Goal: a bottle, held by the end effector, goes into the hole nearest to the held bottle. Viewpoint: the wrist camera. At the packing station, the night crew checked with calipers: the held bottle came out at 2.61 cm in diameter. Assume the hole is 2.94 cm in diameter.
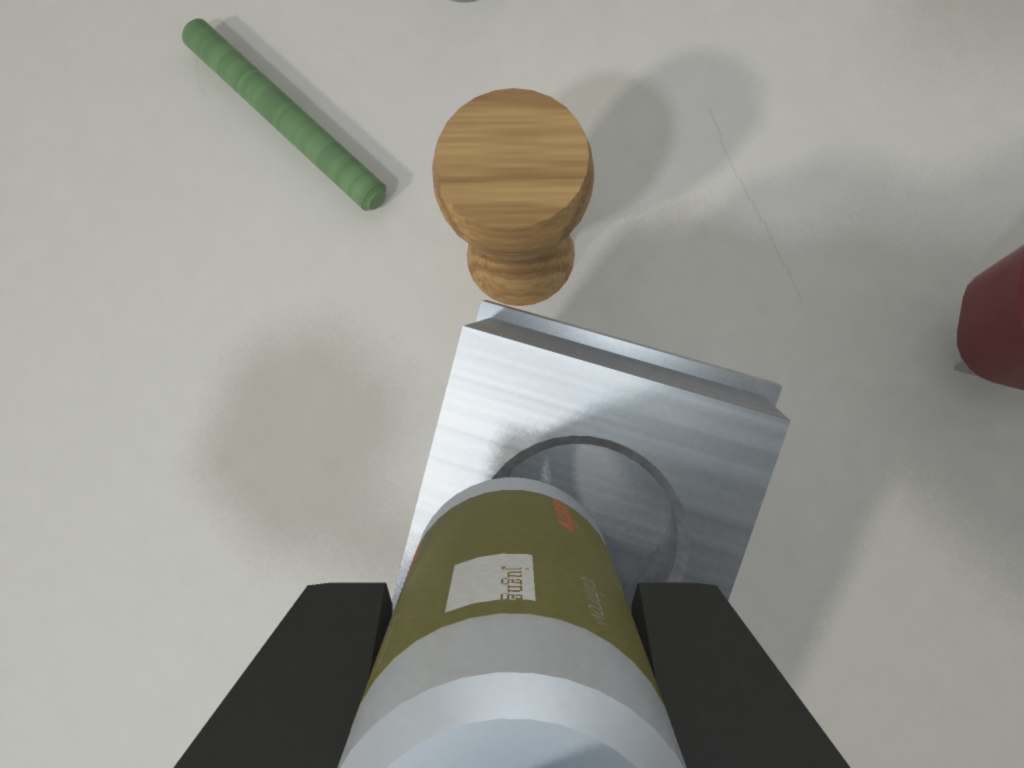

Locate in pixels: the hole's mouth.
(579, 540)

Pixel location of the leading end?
(511, 567)

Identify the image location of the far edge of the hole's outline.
(552, 626)

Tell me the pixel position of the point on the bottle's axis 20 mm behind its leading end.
(511, 634)

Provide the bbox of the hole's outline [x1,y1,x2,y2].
[485, 446, 677, 631]

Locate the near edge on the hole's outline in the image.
(608, 451)

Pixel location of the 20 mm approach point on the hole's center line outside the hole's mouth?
(568, 595)

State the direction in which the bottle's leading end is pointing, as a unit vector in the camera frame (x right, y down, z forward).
[0.00, -0.13, 0.99]

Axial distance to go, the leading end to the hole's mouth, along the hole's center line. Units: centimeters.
1.4 cm

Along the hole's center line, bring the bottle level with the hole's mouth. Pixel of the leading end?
(525, 534)

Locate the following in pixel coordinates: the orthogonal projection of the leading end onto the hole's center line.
(572, 575)

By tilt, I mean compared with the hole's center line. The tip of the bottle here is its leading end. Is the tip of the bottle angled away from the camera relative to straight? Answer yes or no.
yes

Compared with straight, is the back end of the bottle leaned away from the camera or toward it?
Toward the camera

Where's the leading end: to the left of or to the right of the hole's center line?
Left

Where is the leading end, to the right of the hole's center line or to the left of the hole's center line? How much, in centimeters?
0.8 cm left

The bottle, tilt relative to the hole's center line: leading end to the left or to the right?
Left

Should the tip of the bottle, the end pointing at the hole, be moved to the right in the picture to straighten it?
Yes
